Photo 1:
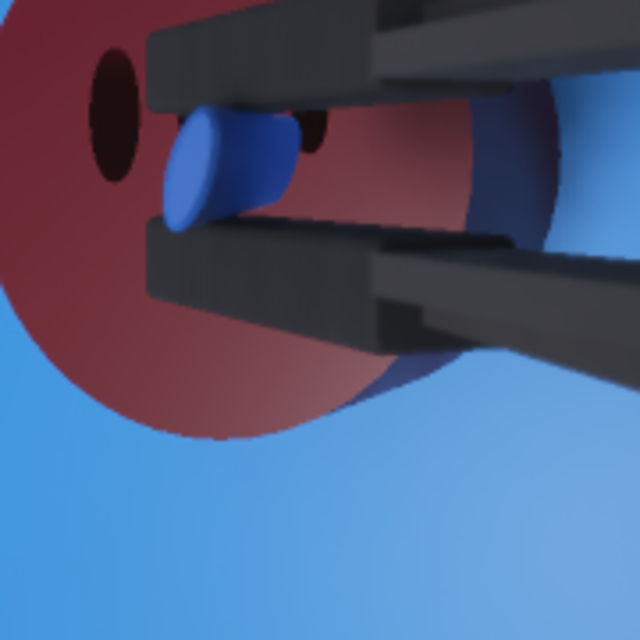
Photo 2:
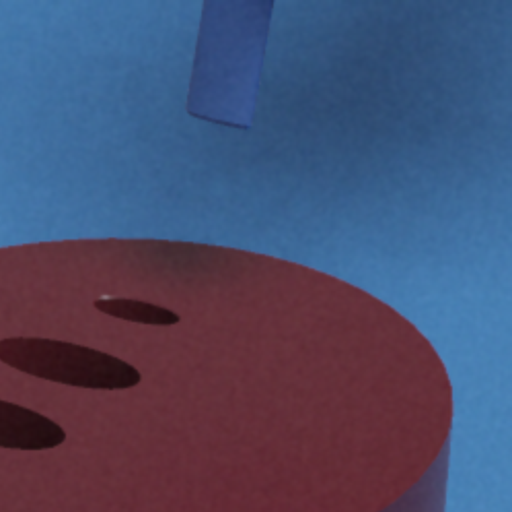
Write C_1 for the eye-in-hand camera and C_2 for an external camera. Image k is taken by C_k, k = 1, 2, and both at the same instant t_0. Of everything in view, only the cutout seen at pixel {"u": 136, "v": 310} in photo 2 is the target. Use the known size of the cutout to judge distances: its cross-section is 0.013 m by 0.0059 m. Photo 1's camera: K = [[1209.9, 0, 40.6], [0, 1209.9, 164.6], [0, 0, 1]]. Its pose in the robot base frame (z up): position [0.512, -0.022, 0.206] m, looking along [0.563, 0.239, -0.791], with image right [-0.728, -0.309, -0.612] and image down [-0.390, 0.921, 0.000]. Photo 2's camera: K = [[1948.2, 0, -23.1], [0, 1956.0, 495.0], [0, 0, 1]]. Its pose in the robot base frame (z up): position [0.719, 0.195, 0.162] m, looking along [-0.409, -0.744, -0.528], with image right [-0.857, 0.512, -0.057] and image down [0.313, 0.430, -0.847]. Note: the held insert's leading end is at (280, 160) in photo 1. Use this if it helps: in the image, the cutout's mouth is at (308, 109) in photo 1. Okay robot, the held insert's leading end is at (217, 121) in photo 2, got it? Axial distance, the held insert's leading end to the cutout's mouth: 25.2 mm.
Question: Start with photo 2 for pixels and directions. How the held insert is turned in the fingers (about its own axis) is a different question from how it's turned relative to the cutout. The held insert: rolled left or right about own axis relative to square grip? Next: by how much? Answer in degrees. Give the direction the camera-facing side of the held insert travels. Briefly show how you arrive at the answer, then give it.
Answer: Across its tip, its midline runs from (190, 114) to (244, 129)
Square in the fingers, that would run from (184, 114) to (250, 129)
So it's rolled about 16° left
Answer: left, 16°

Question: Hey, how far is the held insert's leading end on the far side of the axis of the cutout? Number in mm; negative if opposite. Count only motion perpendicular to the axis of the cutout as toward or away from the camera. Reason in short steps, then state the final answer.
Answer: Photo 2: tip at (217, 121), cutout at (136, 310)
Photo 1: tip at (280, 160), cutout at (308, 109)
Let g be the gap along the axis, d the offset away from photo 2's camera, and s the offset to the right in photo 2
s ≈ 10.7 mm
In photo 2 it looks 23.7 mm out along the axis: 0.89 g + 0.45 d - 0.01 s = 23.7
In photo 1 it looks 2.9 mm out along the axis: 0.43 g - 0.72 d - 0.55 s = 2.9
Solving: g = 25.3 mm, d = 2.9 mm
Answer: 2.9

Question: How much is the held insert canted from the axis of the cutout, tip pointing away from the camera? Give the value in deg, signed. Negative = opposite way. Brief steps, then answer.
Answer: If it were straight, the held insert would be seen about 69° from end-on
It's seen about 83° from end-on
Its tail end leans 83 - 69 = 14° away from the camera, so its tip points toward the camera
Answer: -14

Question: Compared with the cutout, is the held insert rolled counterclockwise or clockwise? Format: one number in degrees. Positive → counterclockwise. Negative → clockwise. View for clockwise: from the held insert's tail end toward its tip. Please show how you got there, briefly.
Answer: Across its tip, its midline runs from (190, 114) to (244, 129)
Matched to the cutout, that would run from (184, 114) to (250, 129)
So it's rolled about 16° clockwise
Answer: -16

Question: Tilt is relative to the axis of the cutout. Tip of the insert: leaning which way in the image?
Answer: Left

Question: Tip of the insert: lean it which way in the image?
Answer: Right
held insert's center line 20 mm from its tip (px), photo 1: (250, 163)
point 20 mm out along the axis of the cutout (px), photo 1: (242, 103)
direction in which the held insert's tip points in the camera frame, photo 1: [0.35, -0.02, 0.94]
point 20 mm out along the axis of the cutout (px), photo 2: (134, 170)
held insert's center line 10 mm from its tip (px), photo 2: (231, 42)
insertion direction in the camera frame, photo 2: [0.06, 0.85, 0.53]
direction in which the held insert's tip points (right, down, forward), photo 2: [-0.13, 0.94, 0.32]
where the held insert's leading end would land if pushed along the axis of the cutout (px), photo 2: (215, 299)
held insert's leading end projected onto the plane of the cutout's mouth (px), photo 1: (361, 161)

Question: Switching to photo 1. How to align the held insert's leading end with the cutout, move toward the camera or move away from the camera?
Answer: away

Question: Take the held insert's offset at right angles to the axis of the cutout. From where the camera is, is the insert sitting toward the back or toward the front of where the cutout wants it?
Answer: front
